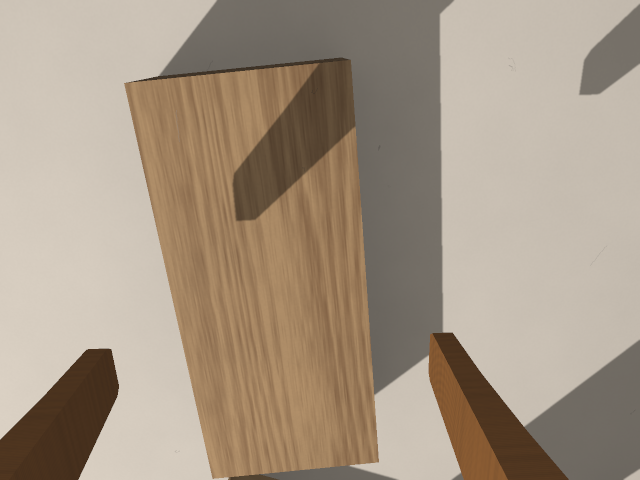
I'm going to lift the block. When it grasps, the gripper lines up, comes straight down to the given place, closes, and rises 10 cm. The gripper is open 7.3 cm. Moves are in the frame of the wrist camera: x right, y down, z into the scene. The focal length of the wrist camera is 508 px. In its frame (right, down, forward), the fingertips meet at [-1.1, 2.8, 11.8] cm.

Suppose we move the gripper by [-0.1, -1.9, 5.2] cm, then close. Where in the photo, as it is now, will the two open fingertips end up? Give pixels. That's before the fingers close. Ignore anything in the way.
[174, 271] and [391, 261]

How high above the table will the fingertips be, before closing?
1.1 cm

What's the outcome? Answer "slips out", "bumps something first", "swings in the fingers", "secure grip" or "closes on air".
secure grip

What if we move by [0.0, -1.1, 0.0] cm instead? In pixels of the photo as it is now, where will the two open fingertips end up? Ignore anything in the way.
[115, 322] and [429, 308]

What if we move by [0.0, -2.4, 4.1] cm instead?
[167, 257] and [401, 247]

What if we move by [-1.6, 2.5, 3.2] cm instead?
[103, 425] and [350, 413]

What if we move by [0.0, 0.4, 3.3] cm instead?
[160, 353] and [405, 341]

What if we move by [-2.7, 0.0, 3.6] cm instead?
[74, 338] and [316, 327]

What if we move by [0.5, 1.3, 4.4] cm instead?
[188, 373] and [416, 362]

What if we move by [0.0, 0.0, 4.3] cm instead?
[170, 333] and [400, 322]
